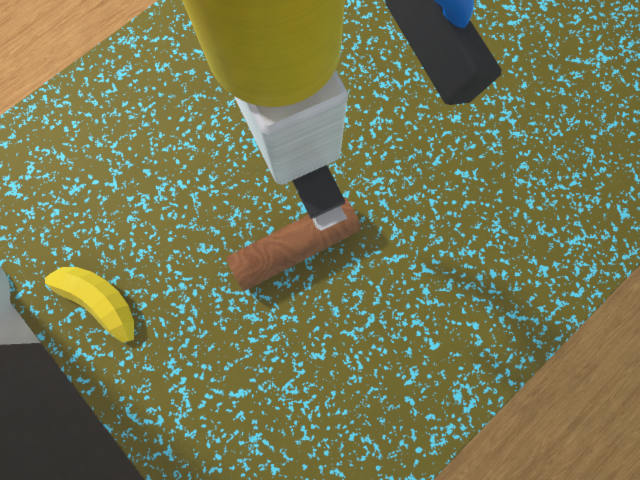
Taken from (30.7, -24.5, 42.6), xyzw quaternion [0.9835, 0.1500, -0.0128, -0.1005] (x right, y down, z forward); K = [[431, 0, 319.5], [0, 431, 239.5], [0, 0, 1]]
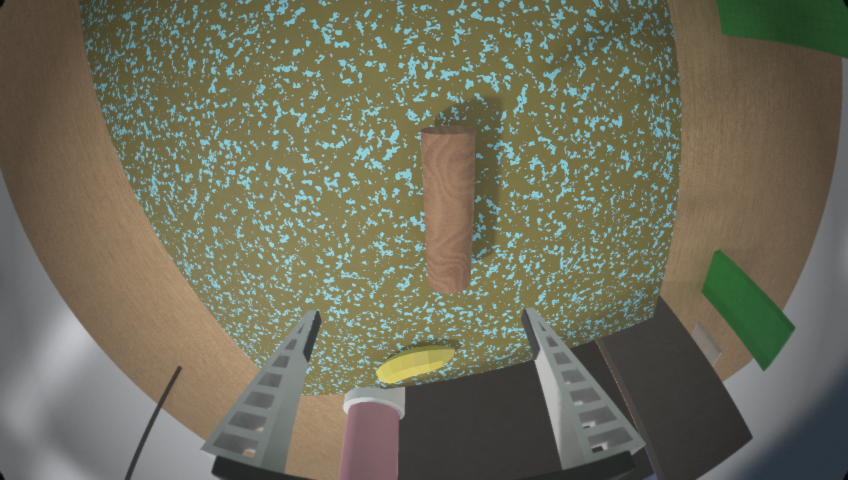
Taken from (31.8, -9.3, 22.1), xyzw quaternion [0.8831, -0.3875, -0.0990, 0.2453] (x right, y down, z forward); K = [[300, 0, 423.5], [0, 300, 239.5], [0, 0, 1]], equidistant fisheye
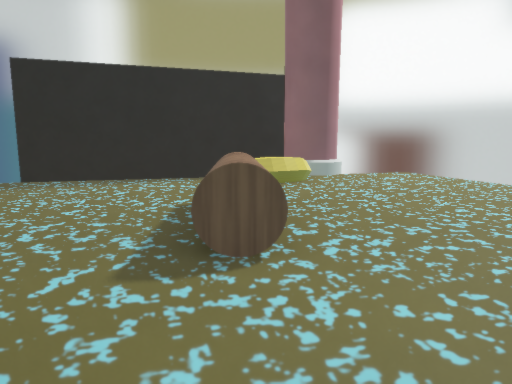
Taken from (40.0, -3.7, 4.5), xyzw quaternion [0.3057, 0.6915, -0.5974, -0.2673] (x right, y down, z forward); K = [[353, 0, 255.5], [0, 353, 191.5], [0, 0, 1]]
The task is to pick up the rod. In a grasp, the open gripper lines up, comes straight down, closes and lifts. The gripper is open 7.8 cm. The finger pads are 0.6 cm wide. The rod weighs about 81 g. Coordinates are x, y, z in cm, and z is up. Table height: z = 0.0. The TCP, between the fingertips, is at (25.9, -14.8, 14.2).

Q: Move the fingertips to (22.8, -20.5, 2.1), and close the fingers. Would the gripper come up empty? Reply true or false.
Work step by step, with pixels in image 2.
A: Open fingertips: (398, 265) and (492, 263)
Their height above the table: 2.1 cm
Way in: clear.
The fingers overlap it by 1.6 cm from their tips.
Width at the pads: 3.5 cm
Once gripped, the pads press on it about 10° from head-on.
Weight: about 81 g
Center of mass: (448, 213), 4.5 cm horizontally from the middle of where it's gripped
The pads can hold that.
Answer: false
